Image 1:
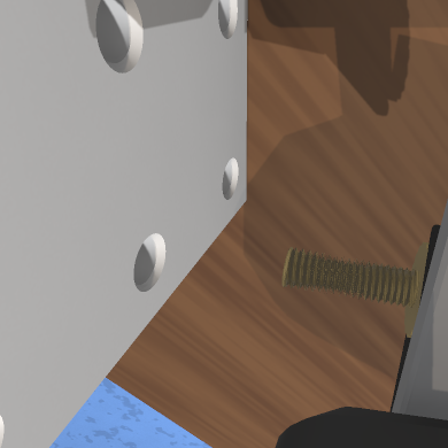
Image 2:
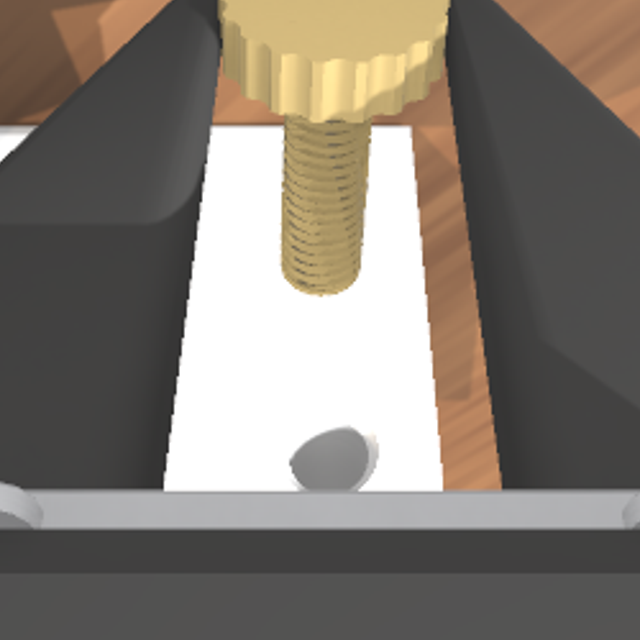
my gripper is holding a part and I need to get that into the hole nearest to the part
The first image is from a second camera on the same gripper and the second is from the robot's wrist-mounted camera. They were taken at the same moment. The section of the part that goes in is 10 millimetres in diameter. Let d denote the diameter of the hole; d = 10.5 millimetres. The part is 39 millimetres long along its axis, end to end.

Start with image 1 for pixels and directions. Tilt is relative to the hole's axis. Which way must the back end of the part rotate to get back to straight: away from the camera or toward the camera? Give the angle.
Toward the camera, 4.2°

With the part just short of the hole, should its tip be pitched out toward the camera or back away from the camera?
Back away from the camera

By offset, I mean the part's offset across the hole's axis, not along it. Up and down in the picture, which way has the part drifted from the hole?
Up

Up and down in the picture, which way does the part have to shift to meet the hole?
Down

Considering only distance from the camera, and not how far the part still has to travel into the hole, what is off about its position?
It is too far from the camera

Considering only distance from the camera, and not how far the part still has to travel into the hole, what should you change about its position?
Move it closer to the camera
